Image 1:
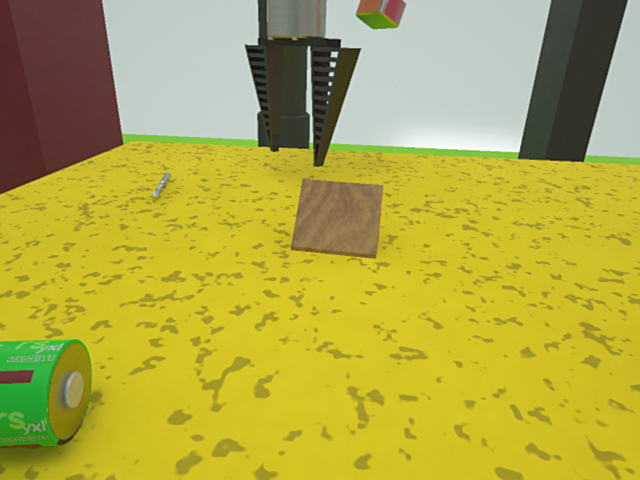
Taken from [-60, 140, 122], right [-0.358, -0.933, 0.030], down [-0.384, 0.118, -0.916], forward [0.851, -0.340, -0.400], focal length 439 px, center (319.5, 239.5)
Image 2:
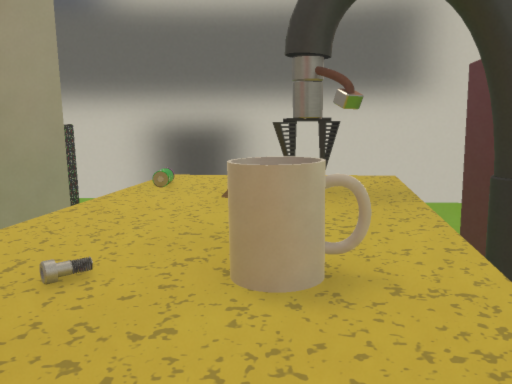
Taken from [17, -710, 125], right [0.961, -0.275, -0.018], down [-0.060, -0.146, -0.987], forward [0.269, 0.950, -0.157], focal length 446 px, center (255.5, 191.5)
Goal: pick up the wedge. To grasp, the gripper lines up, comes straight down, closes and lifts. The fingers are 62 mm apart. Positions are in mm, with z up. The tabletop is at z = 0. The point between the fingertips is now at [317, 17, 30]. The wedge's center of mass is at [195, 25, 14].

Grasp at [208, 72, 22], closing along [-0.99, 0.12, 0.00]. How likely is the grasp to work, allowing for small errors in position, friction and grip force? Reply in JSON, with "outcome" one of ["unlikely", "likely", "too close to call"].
{"outcome": "unlikely"}
